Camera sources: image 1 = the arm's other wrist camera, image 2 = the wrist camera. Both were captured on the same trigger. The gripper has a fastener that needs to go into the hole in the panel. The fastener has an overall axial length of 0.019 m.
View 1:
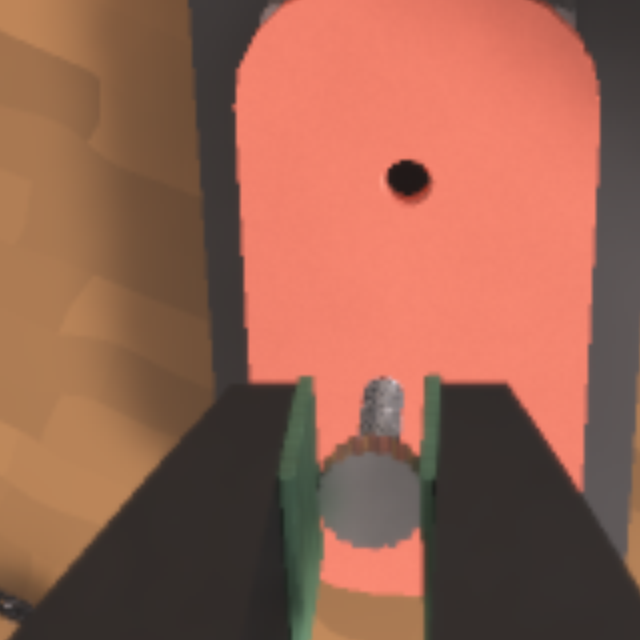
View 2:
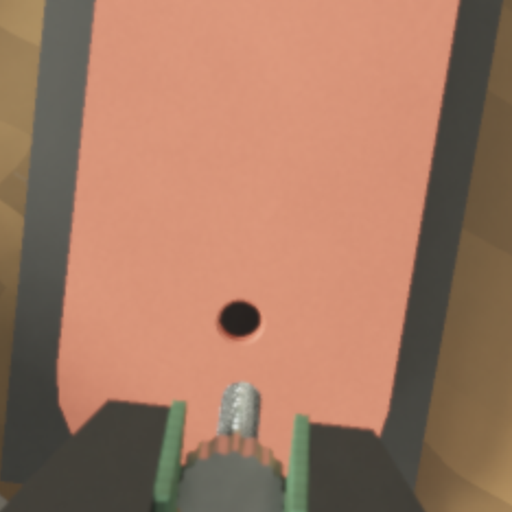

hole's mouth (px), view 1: (406, 182)

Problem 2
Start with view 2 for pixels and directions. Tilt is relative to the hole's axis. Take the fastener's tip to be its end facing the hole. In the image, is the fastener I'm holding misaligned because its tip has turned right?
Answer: Yes
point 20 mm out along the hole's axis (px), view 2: (240, 384)
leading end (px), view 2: (241, 398)
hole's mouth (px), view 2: (240, 322)

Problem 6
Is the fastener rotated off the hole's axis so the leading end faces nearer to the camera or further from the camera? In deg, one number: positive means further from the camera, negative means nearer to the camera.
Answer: -4.4

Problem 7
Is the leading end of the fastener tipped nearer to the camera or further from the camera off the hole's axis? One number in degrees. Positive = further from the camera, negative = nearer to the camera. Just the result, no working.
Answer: -4.4
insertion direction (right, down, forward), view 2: [0.03, -0.30, 0.95]

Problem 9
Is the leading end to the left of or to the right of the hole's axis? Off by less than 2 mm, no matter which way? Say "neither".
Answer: neither

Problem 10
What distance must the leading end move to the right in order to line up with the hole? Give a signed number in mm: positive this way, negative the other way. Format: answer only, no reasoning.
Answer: 0
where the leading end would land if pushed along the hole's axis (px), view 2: (242, 281)
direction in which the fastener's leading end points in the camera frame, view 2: [0.08, -0.37, 0.92]
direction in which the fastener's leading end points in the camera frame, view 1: [0.08, -0.37, 0.92]
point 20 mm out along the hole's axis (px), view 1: (392, 264)
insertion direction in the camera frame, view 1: [0.11, -0.45, 0.89]
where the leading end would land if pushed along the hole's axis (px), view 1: (410, 223)
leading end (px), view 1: (383, 394)
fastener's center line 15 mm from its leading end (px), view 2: (233, 474)
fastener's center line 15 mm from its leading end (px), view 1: (374, 474)

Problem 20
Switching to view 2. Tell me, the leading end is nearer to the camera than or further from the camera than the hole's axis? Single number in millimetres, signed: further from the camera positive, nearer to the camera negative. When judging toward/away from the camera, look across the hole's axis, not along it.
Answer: -5

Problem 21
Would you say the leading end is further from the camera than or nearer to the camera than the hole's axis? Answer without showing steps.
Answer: nearer
